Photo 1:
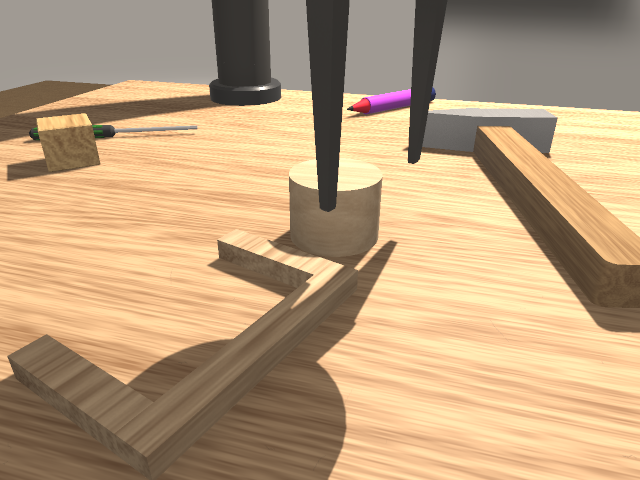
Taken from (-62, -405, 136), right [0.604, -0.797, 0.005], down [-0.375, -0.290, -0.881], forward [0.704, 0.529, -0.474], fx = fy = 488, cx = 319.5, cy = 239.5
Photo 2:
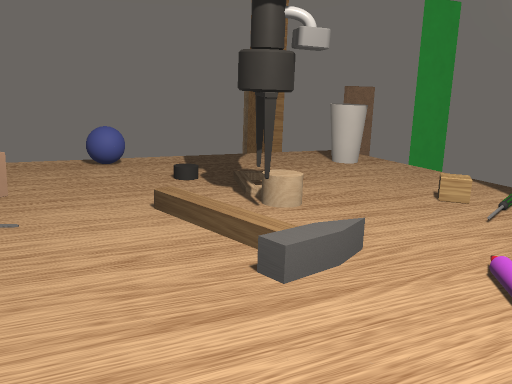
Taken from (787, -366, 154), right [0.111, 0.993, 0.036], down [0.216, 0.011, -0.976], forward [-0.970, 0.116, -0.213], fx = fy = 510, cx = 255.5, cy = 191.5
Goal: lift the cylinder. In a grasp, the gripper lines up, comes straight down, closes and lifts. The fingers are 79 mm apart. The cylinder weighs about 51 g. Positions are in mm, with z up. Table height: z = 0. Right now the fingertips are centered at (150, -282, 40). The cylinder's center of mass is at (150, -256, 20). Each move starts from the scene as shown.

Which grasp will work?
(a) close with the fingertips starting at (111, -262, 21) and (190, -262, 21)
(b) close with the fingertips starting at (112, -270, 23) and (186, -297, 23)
(a)

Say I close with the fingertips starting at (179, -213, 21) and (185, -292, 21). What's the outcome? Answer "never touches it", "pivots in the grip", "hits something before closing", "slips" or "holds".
never touches it

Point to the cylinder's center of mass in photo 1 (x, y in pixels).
(334, 204)

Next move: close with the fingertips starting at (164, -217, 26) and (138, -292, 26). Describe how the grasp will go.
It's held firmly, and lifts cleanly.

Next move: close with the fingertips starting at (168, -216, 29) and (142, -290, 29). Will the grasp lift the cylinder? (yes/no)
yes

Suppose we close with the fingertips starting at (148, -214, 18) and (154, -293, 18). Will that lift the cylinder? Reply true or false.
true

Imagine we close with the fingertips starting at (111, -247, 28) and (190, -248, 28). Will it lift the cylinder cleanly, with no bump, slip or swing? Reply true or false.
true

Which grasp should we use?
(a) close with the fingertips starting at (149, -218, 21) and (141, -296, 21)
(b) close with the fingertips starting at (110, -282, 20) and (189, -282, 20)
(a)

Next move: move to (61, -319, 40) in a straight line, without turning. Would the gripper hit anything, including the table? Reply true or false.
false
